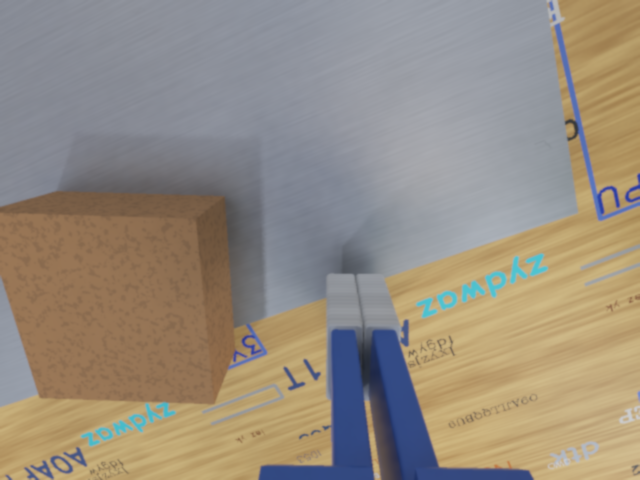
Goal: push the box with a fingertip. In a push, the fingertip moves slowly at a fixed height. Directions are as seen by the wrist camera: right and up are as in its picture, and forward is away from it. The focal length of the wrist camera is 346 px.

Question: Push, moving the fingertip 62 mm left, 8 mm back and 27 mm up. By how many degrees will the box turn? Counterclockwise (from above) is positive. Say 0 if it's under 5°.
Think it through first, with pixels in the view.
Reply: The push goes from [354, 306] to [175, 231].
In the view, it goes mostly left.
The center of mass is at [133, 295]. Projected to the push's height, it's at [139, 289].
The push's line passes above the center of mass.
Pushing left, above the center of mass, turns it counterclockwise.
Answer: 21

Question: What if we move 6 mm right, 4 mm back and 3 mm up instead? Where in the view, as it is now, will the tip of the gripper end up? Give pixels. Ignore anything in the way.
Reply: [371, 300]

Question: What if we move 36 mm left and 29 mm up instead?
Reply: [256, 227]

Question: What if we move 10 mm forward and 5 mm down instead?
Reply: [351, 312]
